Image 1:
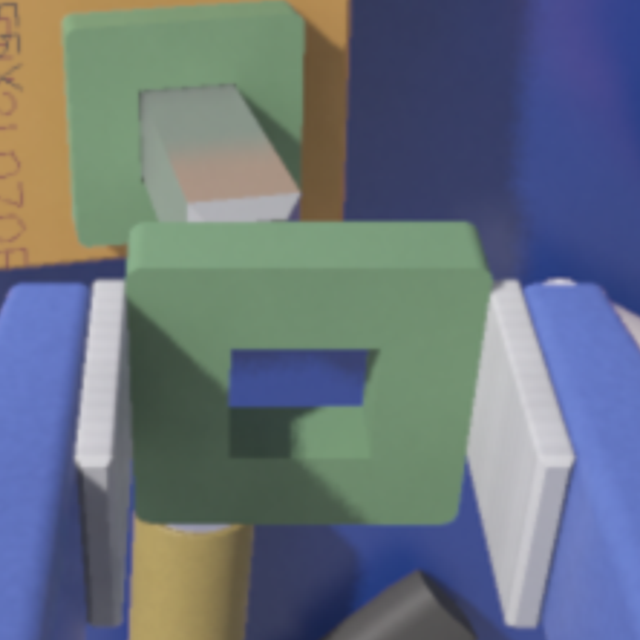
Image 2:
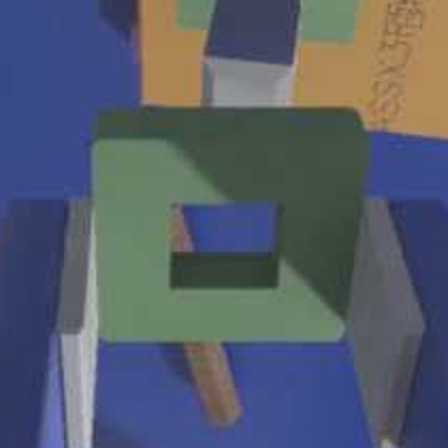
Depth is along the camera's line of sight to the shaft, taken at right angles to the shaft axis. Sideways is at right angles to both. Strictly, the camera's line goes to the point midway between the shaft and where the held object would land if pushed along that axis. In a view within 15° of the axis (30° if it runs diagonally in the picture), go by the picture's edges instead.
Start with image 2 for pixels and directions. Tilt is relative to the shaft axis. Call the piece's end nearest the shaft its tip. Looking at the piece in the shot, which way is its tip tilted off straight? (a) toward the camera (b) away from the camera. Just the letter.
b

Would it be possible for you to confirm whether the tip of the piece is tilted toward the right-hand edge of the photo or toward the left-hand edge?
It is tilted toward the left-hand edge.

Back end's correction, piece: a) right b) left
b
